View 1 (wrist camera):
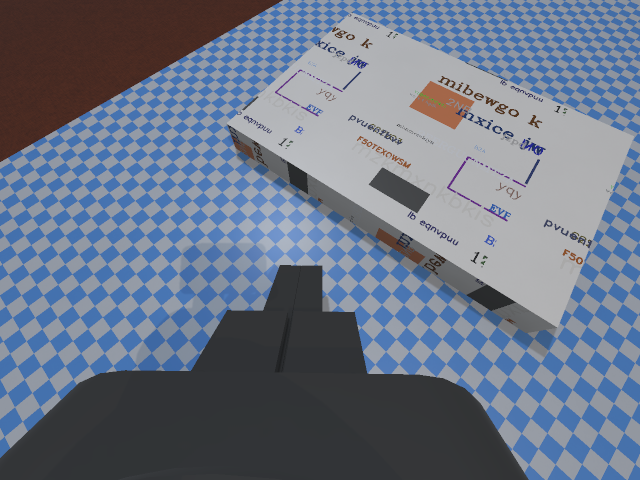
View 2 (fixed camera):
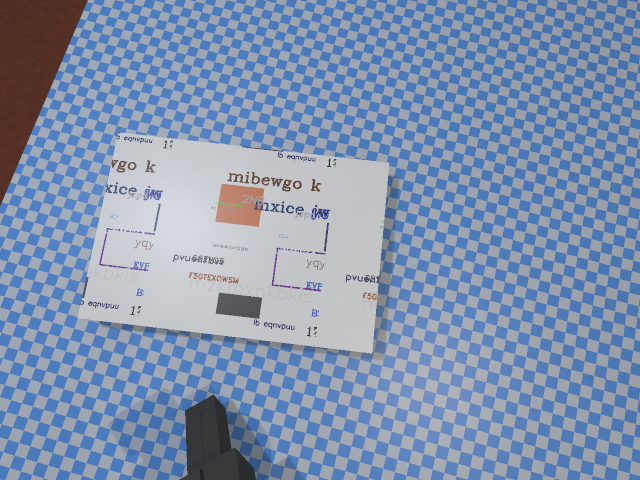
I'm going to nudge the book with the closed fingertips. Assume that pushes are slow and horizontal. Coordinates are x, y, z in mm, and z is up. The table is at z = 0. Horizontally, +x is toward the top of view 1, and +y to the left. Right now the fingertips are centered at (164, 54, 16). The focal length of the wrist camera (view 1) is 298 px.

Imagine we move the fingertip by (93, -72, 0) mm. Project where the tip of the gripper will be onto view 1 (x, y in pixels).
(415, 143)

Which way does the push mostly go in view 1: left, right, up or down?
up

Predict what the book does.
It slides along with almost no turn.
